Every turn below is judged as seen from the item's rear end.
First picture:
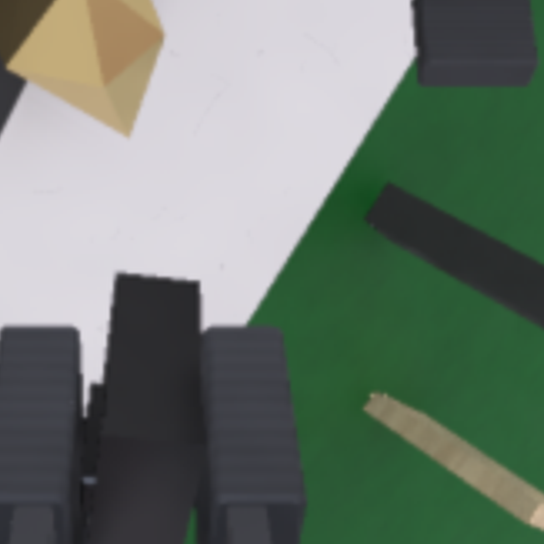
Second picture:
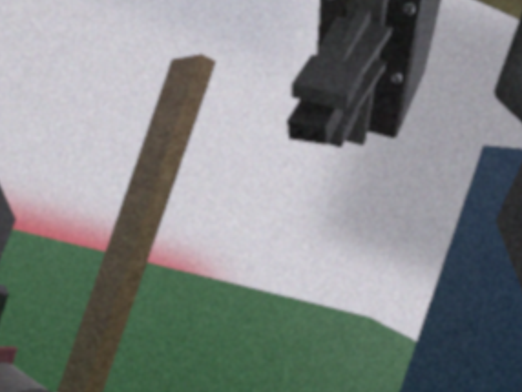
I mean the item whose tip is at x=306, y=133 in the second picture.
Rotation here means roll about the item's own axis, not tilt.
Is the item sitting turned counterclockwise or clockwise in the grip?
Clockwise
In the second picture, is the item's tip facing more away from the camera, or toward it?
Toward
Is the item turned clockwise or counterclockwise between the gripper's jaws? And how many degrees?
Clockwise, 6°
